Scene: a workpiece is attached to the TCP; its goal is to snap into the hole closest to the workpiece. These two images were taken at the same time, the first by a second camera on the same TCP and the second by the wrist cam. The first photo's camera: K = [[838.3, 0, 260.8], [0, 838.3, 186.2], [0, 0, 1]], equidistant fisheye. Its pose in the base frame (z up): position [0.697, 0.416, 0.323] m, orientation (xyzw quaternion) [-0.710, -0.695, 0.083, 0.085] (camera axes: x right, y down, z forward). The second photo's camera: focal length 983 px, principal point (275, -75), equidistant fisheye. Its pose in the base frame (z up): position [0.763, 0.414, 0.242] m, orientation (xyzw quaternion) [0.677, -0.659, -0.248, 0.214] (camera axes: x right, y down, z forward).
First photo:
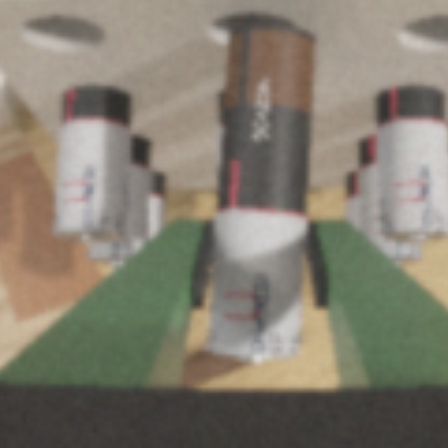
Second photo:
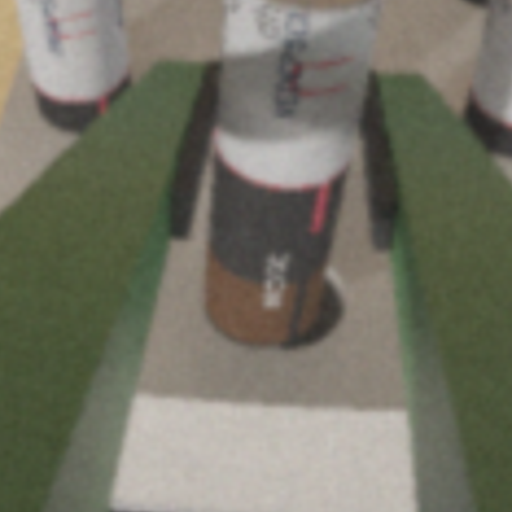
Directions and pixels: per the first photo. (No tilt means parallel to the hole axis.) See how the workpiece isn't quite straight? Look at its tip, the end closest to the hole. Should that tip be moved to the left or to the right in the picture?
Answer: Left
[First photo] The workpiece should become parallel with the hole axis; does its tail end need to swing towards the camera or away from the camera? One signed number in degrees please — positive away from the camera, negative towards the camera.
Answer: -6
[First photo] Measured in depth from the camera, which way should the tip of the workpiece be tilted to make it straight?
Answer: Away from the camera
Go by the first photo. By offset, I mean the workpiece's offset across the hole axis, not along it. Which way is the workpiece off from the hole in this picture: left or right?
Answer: right
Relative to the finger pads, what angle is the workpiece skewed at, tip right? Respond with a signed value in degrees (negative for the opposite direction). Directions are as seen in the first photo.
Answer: 4
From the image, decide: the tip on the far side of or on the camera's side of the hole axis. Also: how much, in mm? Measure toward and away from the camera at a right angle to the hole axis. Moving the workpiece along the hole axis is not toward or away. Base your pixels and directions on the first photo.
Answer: camera's side, 2.3 mm
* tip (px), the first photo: (272, 36)
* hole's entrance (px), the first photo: (252, 31)
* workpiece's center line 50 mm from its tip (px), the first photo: (257, 278)
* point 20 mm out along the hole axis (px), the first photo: (251, 120)
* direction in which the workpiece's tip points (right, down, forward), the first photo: [0.06, -0.99, 0.13]
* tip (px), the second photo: (260, 302)
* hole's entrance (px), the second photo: (287, 298)
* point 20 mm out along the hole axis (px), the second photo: (293, 230)
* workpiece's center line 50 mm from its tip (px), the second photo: (295, 64)
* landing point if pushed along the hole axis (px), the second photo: (260, 309)
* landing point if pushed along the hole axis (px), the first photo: (272, 26)
